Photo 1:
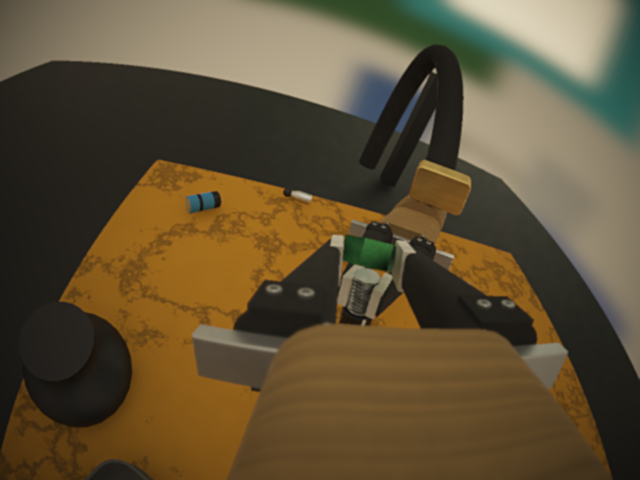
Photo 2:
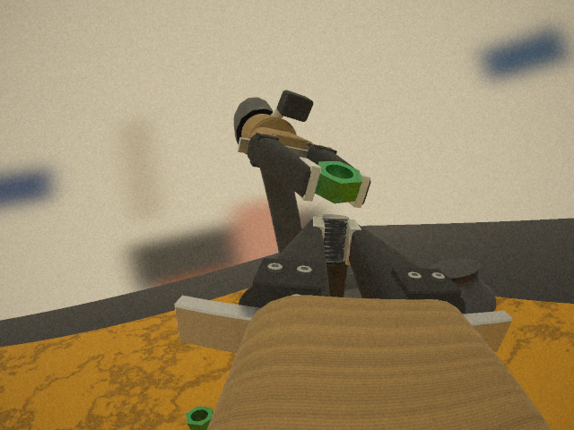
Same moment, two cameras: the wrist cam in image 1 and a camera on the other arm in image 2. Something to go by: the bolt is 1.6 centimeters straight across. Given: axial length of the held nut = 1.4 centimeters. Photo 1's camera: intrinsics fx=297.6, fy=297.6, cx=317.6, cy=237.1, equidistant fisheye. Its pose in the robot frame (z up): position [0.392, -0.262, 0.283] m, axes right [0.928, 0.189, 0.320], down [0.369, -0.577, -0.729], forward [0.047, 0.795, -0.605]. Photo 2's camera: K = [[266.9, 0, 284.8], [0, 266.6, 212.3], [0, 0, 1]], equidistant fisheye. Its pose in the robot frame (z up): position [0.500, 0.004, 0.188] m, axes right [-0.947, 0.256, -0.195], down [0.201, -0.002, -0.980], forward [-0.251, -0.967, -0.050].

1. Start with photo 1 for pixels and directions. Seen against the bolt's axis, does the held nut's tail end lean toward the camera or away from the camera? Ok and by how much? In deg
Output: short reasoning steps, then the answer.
If it were straight, the held nut would be seen about 57° from end-on
It's seen about 87° from end-on
Its tail end leans 87 - 57 = 30° away from the camera, so its leading end points toward the camera
=> Away, 30°
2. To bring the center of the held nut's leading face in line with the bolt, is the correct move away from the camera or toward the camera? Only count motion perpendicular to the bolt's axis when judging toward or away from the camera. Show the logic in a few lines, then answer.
Photo 1: leading end at x=366, y=266, bolt at x=367, y=275
Photo 2: leading end at x=334, y=190, bolt at x=335, y=215
Let g be the gap along the axis, d the offset away from photo 1's camera, and s the offset to the right in photo 1
s ≈ -2.0 mm
In photo 1 it looks 4.6 mm out along the axis: 0.82 g + 0.57 d = 4.6
In photo 2 it looks 15.1 mm out along the axis: 0.99 g - 0.11 d - 0.04 s = 15.1
Solving: g = 13.9 mm, d = -11.9 mm
=> Away
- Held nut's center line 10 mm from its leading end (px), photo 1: x=370, y=247
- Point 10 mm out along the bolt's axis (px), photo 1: x=371, y=261
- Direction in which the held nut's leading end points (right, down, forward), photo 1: [-0.23, 0.97, -0.01]
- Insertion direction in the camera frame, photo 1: [-0.12, 0.87, 0.49]
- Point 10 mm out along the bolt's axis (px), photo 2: x=337, y=198
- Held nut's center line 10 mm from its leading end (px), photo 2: x=338, y=176
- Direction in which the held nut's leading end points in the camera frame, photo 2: [-0.14, 0.79, 0.59]
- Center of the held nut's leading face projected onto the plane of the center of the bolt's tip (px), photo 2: x=332, y=213
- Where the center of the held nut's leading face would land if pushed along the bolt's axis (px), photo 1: x=361, y=286
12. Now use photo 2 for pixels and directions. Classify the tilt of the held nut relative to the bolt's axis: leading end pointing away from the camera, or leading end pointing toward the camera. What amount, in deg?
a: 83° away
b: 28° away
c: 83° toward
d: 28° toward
b
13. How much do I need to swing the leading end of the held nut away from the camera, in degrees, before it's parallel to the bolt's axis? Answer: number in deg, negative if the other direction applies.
-28
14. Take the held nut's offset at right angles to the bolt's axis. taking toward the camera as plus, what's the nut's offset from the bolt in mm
-12.0 mm
